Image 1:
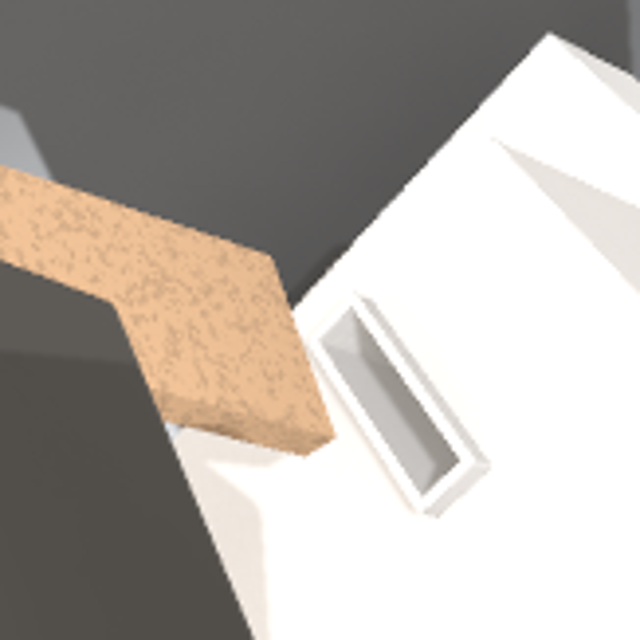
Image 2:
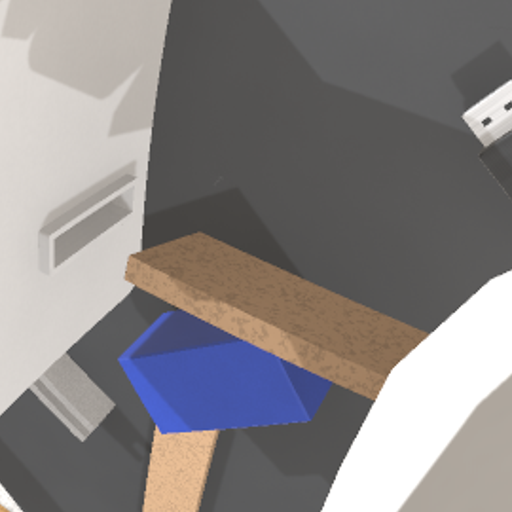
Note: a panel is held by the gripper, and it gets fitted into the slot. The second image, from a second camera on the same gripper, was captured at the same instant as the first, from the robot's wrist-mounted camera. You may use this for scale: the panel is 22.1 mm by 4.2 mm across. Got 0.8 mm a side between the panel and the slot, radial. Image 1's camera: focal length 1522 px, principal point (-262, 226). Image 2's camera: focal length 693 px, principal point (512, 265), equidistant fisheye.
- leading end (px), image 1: (288, 353)
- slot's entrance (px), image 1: (384, 397)
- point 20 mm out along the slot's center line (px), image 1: (249, 350)
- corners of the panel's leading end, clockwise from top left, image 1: (243, 276), (272, 256), (338, 438), (306, 457)
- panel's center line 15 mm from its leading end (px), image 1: (184, 322)
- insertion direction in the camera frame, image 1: [0.87, 0.29, 0.41]
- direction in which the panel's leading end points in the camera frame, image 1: [0.85, 0.24, 0.46]
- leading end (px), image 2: (163, 253)
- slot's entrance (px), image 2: (96, 224)
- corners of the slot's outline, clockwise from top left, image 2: (53, 239), (134, 185), (132, 211), (54, 268)
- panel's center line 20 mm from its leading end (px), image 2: (261, 300)
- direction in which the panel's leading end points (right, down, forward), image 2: [-0.92, -0.38, 0.02]
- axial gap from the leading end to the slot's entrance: 14 mm
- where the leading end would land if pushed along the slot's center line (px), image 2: (99, 224)
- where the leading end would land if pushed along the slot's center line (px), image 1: (384, 387)

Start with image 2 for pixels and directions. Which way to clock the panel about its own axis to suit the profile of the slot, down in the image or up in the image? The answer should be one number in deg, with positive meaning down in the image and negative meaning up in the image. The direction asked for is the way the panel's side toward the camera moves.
15

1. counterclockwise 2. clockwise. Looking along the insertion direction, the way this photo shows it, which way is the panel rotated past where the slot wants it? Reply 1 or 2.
2

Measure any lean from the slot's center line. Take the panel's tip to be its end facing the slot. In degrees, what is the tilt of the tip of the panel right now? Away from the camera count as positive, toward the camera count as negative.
+3°

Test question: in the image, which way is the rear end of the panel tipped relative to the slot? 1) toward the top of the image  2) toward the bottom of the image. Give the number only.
2

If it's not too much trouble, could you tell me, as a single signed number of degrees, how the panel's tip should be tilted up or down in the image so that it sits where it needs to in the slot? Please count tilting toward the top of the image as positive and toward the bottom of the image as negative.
-2°

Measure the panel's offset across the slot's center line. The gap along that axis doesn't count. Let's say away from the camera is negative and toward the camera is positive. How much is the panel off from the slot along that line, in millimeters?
-1 mm

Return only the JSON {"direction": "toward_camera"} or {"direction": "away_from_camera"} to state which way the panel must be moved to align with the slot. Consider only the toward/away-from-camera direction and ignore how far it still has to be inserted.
{"direction": "toward_camera"}

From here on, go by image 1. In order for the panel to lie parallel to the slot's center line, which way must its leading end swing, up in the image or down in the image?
down

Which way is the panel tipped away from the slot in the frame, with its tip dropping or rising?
rising
